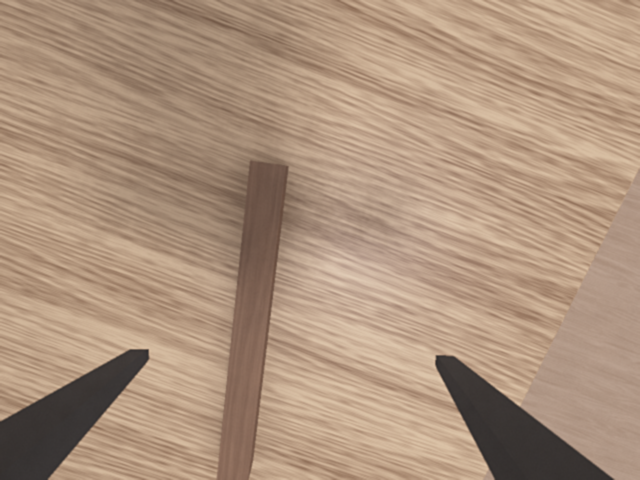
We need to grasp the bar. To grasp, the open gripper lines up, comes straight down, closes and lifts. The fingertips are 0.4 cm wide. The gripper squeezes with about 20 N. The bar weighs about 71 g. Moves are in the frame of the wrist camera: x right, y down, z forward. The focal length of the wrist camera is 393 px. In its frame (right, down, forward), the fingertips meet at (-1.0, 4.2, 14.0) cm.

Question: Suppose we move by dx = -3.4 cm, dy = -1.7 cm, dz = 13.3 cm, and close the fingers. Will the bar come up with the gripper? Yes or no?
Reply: Yes

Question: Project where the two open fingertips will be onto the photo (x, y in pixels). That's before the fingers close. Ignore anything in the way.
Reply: (183, 274) and (329, 277)

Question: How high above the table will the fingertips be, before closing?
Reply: 0.9 cm
